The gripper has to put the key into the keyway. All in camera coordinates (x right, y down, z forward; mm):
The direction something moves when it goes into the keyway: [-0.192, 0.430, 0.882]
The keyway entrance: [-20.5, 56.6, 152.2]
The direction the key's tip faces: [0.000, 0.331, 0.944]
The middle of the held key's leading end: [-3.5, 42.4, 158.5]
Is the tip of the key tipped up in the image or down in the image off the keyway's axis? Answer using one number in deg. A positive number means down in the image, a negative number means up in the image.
-7
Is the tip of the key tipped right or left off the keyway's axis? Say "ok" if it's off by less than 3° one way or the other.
right
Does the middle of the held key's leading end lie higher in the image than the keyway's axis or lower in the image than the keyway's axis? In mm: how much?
15.6 mm higher
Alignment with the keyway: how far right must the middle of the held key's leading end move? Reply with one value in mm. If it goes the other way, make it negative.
-16.6
